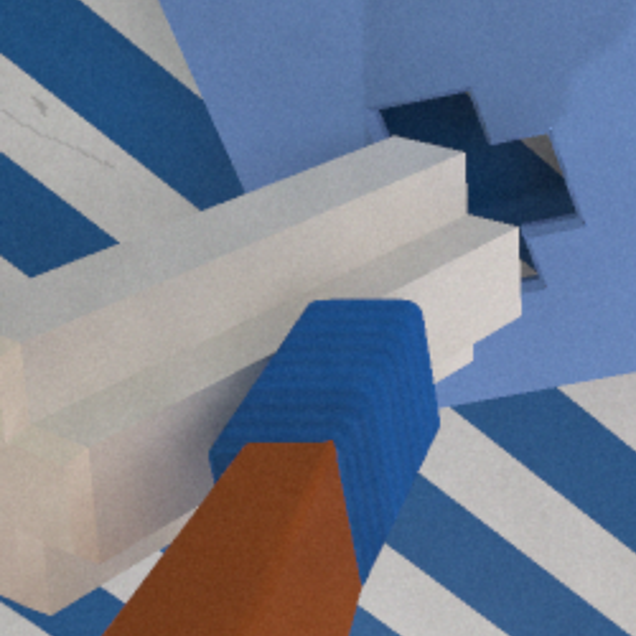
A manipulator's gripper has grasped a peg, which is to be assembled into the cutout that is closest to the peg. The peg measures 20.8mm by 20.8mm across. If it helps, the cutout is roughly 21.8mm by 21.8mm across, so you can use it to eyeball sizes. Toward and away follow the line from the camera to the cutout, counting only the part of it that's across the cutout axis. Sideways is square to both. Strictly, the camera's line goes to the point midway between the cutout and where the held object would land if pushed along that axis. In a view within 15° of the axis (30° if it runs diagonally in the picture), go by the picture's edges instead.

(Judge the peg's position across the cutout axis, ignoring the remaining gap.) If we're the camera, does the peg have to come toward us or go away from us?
toward us
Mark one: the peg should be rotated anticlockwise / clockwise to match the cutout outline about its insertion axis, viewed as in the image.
anticlockwise
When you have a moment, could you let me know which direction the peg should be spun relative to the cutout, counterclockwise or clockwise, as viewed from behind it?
Counterclockwise
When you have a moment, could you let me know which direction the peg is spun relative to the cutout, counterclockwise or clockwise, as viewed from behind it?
Clockwise
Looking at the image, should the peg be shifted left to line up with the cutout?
Yes
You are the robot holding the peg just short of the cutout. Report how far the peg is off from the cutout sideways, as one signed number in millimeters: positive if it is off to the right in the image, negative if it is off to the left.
+0.9 mm
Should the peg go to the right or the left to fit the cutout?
It should go to the left.
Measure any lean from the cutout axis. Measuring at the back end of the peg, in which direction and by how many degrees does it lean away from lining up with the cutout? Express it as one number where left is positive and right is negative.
+26.3°
